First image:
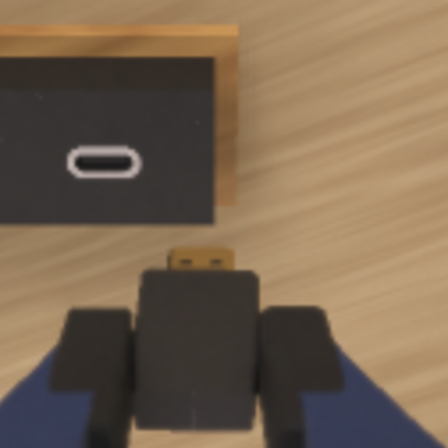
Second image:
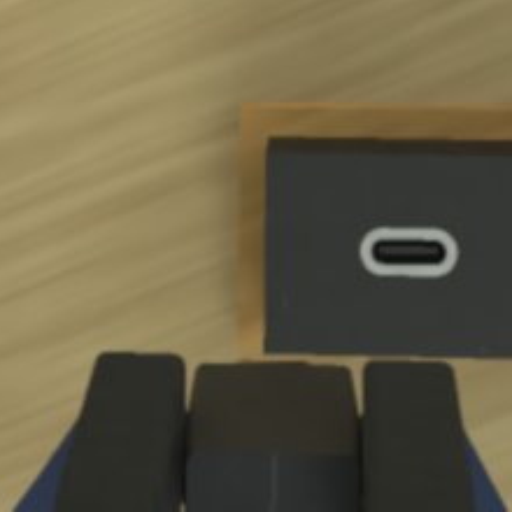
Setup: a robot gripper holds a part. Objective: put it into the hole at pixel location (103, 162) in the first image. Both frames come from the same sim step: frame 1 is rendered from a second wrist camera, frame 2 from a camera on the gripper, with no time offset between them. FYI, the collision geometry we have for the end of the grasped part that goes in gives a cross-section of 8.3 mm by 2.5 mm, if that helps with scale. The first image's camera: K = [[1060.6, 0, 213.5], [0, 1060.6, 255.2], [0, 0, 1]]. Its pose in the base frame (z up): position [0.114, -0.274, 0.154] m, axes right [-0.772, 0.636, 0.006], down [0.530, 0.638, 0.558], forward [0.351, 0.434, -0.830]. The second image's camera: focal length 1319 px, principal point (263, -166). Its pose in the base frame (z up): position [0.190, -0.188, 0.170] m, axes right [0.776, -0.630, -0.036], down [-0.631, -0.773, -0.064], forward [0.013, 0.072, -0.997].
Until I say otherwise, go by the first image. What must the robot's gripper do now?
Move the part 14.2 mm left and 5.4 mm away from the camera. Then guide it straight in.
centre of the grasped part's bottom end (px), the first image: (201, 254)
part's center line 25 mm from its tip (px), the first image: (194, 393)
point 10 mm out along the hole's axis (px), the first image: (98, 197)
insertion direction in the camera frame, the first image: [-0.01, -0.56, 0.83]
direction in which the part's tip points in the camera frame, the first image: [0.02, -0.58, 0.81]
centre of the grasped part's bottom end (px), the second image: (273, 373)
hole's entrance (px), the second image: (408, 251)
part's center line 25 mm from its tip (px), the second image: (272, 479)
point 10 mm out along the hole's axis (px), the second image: (415, 275)
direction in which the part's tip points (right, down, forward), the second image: [0.01, 0.09, 1.00]
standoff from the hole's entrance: 30.2 mm
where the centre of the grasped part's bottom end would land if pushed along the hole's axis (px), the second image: (280, 283)
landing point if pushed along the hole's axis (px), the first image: (202, 139)

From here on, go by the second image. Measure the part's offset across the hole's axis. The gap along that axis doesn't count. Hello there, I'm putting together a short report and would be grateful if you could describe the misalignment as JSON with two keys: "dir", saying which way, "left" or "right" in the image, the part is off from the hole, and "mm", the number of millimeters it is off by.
{"dir": "left", "mm": 14.7}

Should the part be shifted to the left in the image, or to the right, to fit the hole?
It should be shifted to the right.

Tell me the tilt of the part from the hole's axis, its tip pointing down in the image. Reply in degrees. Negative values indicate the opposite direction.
2

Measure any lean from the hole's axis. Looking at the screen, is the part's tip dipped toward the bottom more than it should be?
Yes
